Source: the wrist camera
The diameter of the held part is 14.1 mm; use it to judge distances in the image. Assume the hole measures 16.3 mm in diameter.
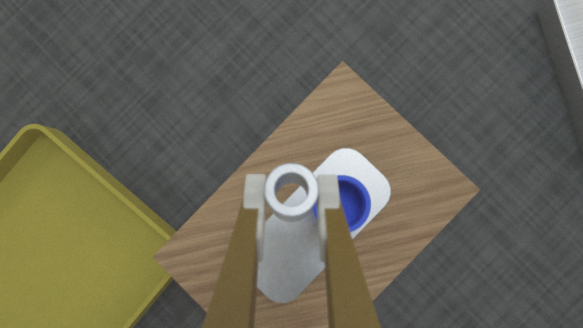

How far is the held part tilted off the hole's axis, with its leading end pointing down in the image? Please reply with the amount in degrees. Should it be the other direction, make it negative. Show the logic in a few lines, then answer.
Leading end at [291, 198]
20 mm back along its center line: [291, 189]
If it were straight, that would be at [287, 199]
The difference has a component of 9.8 px up in the image
At about 3.89 px/mm, that's 9.8 / 3.89 = 2.5 mm
Its tail end leans asin(2.5 / 20) = 7° that way, so its leading end points down in the image
So: 7
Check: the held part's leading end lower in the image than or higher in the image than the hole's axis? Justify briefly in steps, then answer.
Leading end at [291, 198], hole at [341, 204]
Gap along the axis ≈ 19.7 mm
Pushed straight in, it lands at [294, 197]
Its miss has a component of 6.1 px up in the image
Scale that way ≈ 2.97 px/mm
Offset = 6.1 / 2.97 = 2.1 mm
So: higher
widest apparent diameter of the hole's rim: 49 px
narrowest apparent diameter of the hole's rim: 48 px
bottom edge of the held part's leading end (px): [291, 222]
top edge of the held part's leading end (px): [291, 175]
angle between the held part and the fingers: 47 degrees
